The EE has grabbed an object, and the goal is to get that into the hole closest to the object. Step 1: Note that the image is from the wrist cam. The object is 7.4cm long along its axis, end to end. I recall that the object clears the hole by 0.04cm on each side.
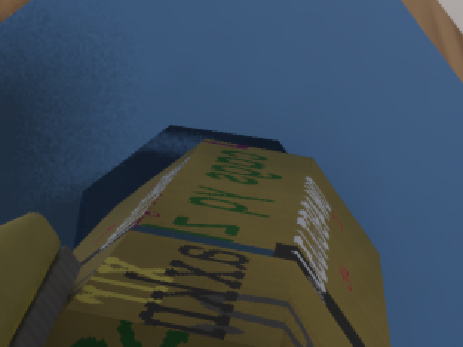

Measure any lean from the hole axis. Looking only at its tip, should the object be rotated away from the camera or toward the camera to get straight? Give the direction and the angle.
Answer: Toward the camera, 4°
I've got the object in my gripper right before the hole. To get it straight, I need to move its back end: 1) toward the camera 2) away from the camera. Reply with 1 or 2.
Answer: 2
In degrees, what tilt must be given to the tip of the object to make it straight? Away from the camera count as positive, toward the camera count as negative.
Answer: -4°
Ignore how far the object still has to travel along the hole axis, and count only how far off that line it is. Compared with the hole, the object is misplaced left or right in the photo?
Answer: Right
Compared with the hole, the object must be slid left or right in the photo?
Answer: Left
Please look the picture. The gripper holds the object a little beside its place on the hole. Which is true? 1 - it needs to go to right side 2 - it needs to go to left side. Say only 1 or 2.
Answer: 2
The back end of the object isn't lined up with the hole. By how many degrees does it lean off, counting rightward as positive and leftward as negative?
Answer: -4°
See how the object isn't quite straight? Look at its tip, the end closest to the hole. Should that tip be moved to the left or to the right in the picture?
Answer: Left
